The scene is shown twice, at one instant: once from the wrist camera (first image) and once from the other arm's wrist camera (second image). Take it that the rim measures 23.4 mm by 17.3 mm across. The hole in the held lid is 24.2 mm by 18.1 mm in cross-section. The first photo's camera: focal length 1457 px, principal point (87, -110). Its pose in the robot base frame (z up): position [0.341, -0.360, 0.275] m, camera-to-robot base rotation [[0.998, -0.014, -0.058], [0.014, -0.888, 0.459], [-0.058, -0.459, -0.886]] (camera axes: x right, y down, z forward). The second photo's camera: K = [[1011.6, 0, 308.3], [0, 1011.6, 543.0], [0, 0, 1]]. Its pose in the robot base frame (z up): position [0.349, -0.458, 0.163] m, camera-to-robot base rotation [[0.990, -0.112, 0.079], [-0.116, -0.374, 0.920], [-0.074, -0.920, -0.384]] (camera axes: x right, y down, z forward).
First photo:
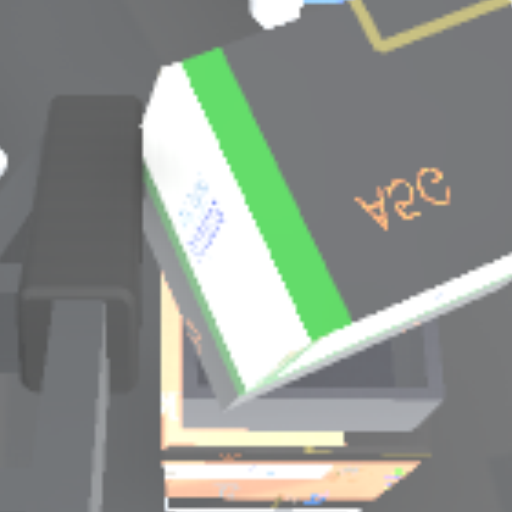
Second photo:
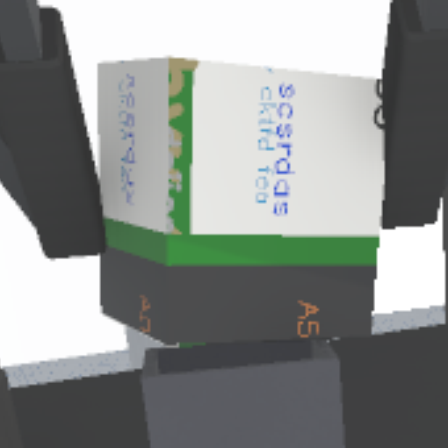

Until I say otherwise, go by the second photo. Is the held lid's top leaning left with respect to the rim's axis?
No

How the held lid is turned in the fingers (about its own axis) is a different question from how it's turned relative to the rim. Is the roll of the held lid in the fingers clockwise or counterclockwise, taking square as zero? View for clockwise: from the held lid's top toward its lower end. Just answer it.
Counterclockwise

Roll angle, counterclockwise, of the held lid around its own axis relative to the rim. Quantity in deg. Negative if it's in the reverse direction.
+23.6

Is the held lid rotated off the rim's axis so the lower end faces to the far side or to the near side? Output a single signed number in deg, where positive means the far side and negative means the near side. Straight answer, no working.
-0.3

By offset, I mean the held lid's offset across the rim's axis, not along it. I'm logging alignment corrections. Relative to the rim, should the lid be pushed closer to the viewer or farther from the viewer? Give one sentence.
It should be pushed closer to the viewer.

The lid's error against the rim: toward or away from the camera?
Away

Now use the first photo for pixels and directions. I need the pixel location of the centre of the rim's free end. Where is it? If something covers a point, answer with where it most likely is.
(307, 300)

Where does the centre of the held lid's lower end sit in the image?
(307, 235)

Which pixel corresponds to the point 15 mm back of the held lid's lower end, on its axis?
(345, 191)

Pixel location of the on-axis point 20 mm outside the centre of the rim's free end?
(325, 247)

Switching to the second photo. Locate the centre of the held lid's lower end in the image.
(234, 326)

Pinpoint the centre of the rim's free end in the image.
(237, 353)

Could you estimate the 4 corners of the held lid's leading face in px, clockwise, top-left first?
(100, 315), (287, 309), (371, 338), (166, 347)

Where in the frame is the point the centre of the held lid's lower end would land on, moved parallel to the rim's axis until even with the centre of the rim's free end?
(236, 344)

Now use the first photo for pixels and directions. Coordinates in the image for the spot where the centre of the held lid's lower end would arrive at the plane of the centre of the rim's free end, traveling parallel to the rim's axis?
(305, 242)
